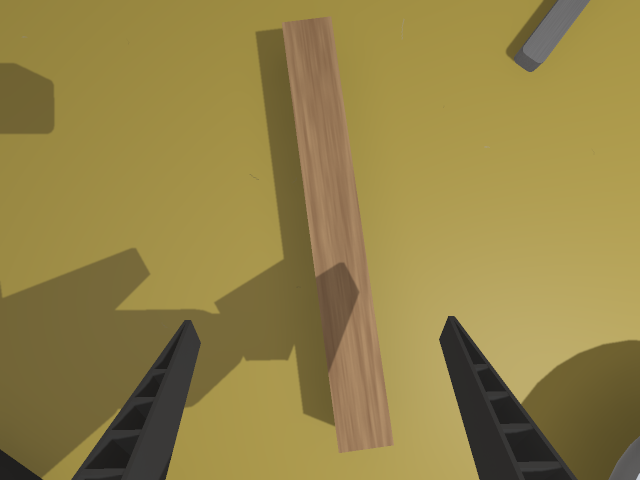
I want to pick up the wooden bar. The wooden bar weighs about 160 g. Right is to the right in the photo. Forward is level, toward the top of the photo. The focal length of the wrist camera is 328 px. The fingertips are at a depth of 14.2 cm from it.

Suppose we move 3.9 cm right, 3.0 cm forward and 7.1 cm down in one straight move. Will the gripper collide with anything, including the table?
No.

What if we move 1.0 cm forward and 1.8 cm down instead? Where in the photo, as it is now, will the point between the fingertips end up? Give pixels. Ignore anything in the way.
(319, 301)

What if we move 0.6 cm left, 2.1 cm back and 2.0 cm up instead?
(304, 399)
